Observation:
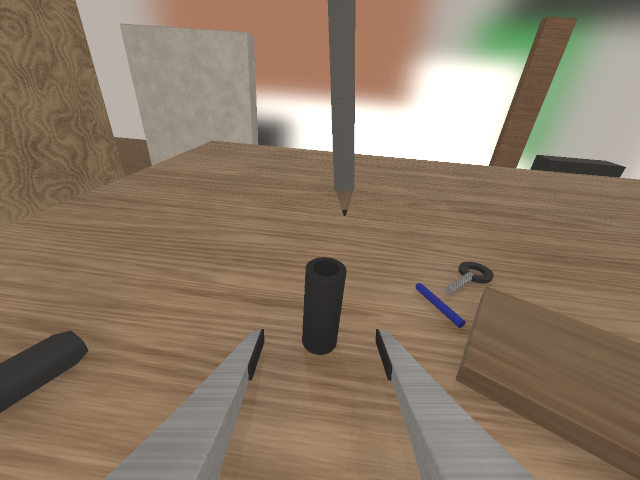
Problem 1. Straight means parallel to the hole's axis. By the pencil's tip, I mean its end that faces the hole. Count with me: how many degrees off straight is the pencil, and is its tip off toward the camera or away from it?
2.5 degrees, away from the camera.

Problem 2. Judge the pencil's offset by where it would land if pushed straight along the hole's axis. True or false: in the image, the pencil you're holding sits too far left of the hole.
False

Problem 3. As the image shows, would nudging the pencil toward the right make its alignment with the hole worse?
Yes

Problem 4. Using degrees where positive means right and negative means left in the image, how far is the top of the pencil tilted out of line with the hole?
-6.9°

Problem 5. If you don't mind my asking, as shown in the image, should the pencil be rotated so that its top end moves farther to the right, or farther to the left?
Its top end should move 6.9° farther to the right.

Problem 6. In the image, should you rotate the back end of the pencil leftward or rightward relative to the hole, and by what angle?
Rightward, 6.9°

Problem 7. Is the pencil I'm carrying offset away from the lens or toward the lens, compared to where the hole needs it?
It's offset away from the lens.
